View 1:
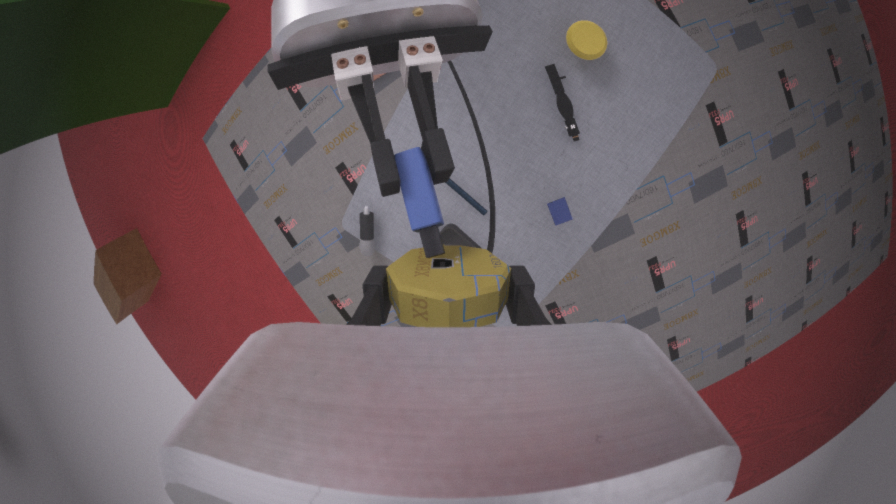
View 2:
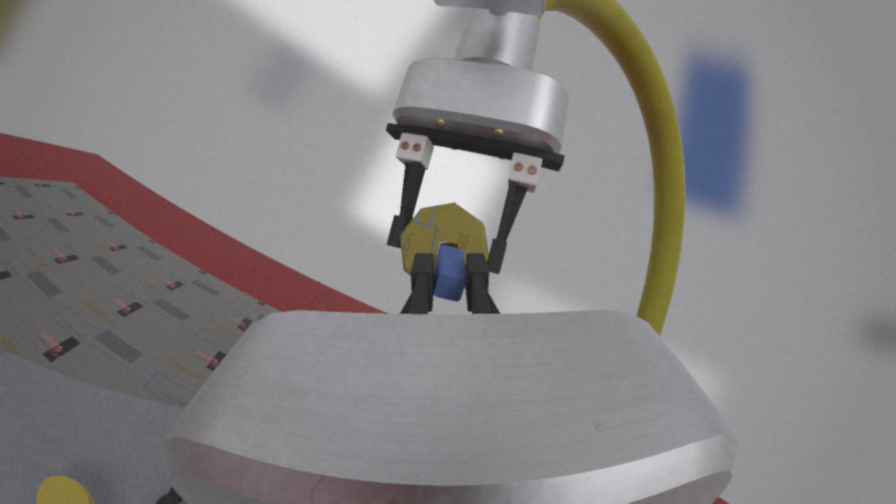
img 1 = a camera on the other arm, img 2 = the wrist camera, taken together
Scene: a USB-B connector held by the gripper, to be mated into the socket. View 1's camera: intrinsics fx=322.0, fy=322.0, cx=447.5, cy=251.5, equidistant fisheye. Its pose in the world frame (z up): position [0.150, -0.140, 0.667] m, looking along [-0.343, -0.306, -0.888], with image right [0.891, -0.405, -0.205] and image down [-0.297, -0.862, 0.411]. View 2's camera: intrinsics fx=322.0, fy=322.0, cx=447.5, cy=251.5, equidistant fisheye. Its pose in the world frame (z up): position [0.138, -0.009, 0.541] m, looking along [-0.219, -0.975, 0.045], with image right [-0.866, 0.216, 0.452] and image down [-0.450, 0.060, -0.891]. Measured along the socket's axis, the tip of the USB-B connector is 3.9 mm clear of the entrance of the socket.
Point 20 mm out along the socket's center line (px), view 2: (438,246)
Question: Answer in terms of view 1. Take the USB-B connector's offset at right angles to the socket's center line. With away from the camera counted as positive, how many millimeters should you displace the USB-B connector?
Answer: 1.0 mm
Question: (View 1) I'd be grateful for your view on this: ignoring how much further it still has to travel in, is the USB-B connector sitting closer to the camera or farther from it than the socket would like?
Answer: closer
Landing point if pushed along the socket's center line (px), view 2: (450,249)
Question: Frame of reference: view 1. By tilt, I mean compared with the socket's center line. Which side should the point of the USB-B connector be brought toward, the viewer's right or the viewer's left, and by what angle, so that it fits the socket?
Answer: The viewer's left, 15°
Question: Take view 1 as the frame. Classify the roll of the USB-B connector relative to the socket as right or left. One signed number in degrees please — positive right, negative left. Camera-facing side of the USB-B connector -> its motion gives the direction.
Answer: -3
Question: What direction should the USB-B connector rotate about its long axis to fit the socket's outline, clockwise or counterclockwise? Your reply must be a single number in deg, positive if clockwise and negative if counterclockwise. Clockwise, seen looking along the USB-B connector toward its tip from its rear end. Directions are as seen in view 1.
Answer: -3
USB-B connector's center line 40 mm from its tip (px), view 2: (449,282)
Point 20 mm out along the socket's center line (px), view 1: (442,217)
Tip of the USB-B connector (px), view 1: (436,255)
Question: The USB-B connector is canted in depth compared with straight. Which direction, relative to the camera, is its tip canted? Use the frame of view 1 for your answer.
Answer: Toward the camera
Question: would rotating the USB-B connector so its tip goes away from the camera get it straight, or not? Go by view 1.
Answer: yes
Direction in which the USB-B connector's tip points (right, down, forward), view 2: [0.00, -0.37, 0.93]
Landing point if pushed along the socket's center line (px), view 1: (436,264)
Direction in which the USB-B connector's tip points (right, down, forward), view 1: [0.26, 0.96, -0.03]
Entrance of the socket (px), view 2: (445,250)
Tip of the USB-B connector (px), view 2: (449,249)
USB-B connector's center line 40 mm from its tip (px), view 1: (412,165)
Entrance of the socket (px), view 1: (442,263)
